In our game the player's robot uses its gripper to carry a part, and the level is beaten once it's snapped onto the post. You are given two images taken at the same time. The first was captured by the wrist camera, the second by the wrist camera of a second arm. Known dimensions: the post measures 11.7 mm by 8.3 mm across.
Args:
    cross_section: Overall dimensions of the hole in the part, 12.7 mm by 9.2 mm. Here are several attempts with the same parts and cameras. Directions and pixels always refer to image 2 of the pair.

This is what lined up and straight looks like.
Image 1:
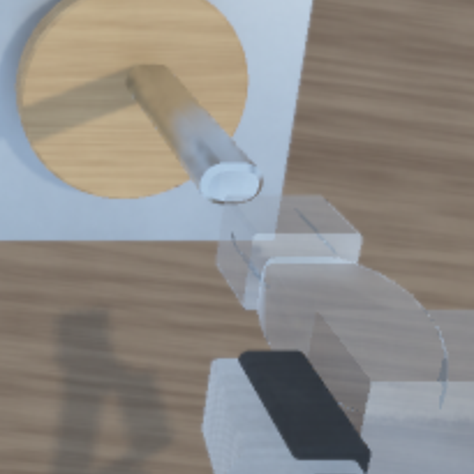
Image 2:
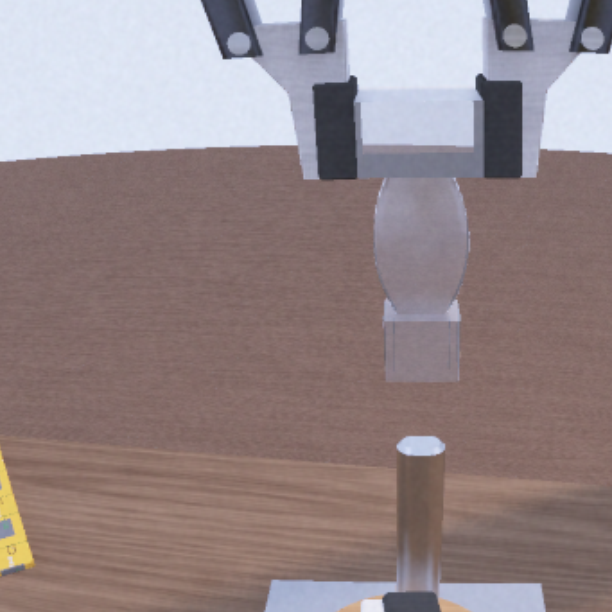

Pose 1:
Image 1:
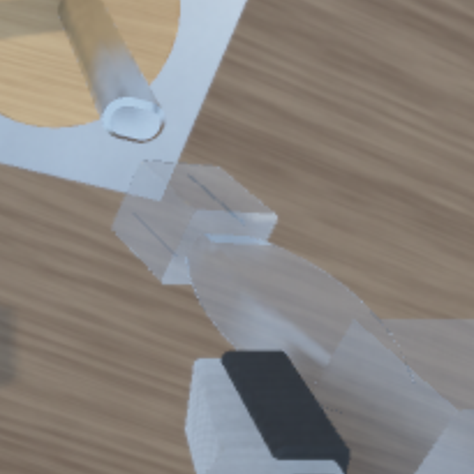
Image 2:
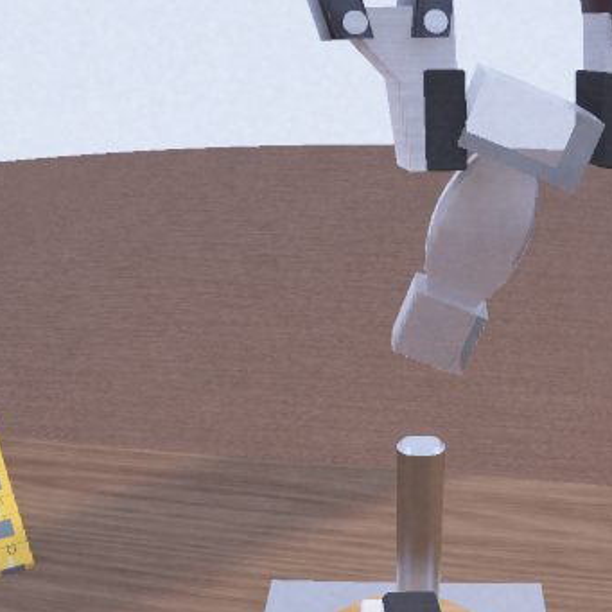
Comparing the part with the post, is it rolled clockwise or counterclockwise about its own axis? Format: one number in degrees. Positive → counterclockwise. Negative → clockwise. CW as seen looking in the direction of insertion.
-1.4

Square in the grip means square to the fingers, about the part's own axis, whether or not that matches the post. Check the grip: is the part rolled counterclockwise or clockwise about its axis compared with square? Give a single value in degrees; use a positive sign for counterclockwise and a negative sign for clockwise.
-16.7
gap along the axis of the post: 24.5 mm
